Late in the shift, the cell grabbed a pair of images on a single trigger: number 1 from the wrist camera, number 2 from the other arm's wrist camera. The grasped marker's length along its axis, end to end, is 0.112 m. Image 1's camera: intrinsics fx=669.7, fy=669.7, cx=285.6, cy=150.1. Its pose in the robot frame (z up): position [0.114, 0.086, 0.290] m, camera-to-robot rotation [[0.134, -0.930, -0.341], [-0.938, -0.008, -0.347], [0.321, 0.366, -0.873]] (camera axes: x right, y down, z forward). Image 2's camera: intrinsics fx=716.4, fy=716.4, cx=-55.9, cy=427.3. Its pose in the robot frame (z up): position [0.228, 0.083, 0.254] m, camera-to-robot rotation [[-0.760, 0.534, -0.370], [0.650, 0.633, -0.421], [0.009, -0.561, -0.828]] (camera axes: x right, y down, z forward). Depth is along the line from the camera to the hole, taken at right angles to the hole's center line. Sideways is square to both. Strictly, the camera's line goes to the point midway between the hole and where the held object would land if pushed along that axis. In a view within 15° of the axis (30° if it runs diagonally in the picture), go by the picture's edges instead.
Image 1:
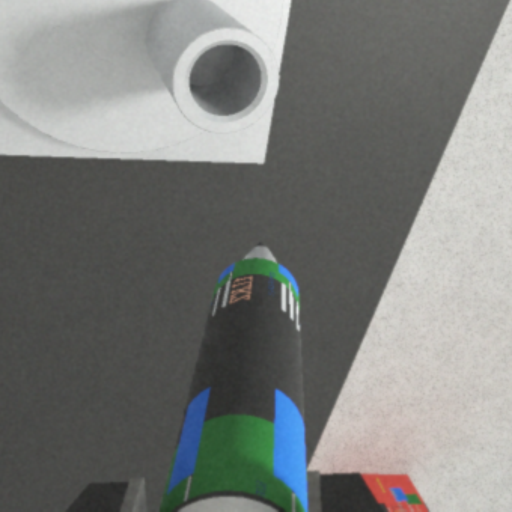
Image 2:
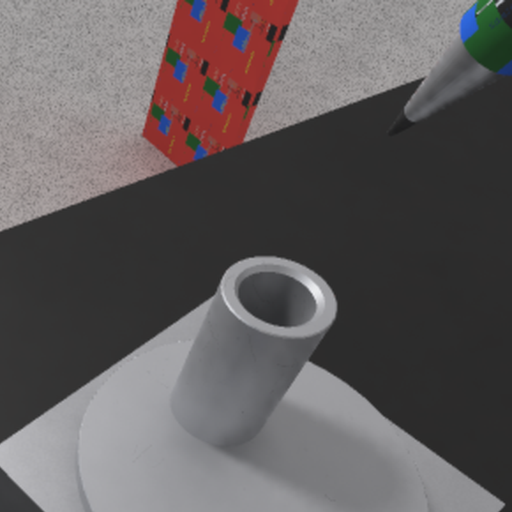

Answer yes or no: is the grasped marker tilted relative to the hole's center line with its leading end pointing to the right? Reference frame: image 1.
Yes
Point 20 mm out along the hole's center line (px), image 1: (246, 103)
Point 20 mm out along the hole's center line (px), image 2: (310, 238)
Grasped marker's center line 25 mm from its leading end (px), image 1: (257, 284)

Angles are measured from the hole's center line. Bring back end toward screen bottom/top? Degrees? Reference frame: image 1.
Toward screen bottom, 10°

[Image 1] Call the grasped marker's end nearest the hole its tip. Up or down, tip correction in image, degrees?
Up 10°
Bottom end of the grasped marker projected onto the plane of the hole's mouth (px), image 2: (333, 231)

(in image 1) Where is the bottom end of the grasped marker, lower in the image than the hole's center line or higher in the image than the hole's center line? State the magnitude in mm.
34.8 mm lower

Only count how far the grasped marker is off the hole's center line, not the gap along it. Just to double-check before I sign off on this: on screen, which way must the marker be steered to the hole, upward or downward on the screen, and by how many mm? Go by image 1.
Upward, 34.8 mm
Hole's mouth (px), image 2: (279, 294)
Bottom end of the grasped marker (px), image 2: (390, 133)
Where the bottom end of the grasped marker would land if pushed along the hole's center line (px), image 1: (230, 192)
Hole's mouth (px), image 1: (227, 82)
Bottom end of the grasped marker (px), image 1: (261, 245)
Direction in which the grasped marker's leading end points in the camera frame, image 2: [-0.13, 0.24, 0.96]
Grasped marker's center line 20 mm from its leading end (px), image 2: (453, 78)
